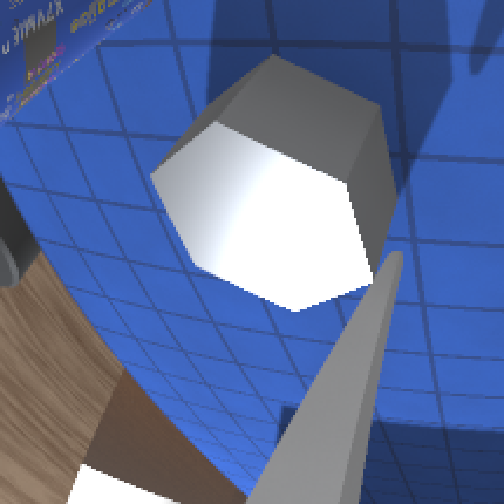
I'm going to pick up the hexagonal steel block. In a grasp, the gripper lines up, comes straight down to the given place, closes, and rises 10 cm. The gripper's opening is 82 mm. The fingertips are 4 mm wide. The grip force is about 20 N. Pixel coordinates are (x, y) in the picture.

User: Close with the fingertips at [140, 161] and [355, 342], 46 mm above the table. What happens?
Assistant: The fingers miss it, and close on air.
